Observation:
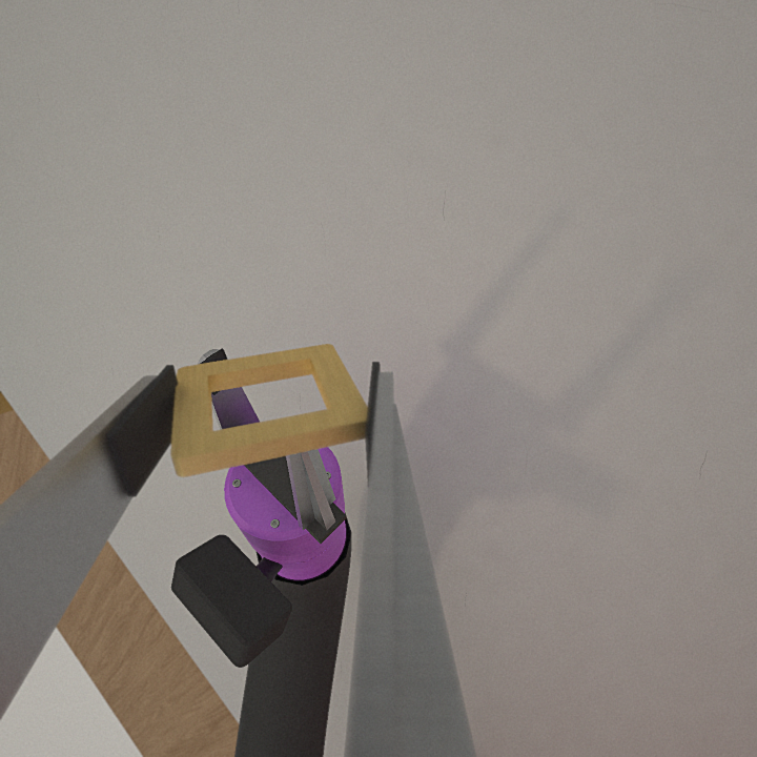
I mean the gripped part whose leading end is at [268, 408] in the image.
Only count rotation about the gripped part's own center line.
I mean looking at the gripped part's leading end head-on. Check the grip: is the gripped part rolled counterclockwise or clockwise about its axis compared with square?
Clockwise
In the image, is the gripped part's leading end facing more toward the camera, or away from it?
Away
